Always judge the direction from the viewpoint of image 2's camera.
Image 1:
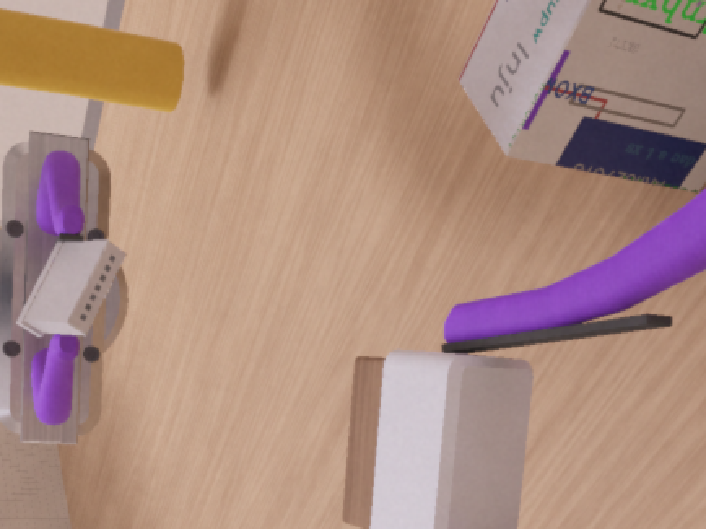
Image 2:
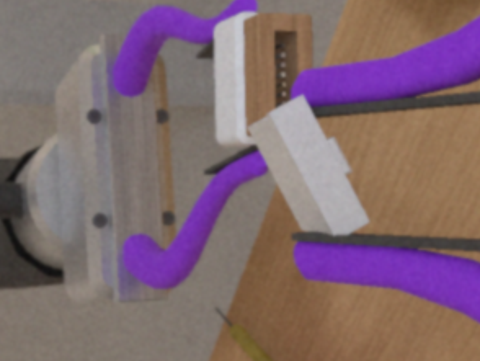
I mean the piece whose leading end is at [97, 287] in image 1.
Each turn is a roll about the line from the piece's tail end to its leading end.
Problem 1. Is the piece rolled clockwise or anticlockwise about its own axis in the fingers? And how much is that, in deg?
anticlockwise, 27°
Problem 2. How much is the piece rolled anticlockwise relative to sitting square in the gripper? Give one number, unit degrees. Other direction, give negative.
+27
